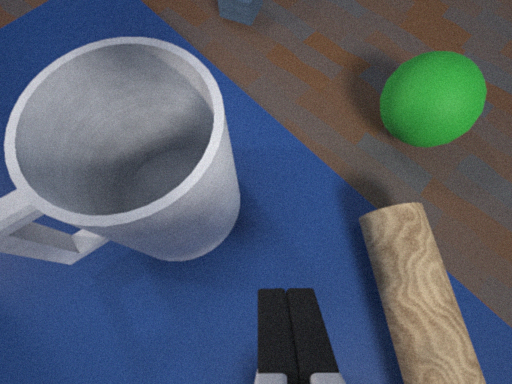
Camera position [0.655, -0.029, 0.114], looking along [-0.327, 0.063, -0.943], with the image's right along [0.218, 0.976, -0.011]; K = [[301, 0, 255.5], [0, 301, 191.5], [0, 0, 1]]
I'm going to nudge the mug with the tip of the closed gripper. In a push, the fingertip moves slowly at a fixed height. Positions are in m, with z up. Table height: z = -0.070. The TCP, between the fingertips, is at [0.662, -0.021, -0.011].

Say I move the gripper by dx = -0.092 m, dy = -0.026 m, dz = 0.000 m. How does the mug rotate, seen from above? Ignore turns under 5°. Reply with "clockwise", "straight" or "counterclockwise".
counterclockwise

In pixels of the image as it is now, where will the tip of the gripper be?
[184, 123]

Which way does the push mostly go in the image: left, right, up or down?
up

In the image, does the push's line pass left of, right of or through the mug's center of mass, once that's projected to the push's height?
Right of it

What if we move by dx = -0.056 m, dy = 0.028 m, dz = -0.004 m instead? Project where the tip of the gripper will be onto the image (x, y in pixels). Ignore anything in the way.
[311, 170]

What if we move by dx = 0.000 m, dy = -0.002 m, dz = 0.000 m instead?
[281, 311]

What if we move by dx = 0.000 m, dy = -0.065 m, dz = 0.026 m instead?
[76, 365]

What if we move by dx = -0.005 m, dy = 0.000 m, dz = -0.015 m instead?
[279, 296]
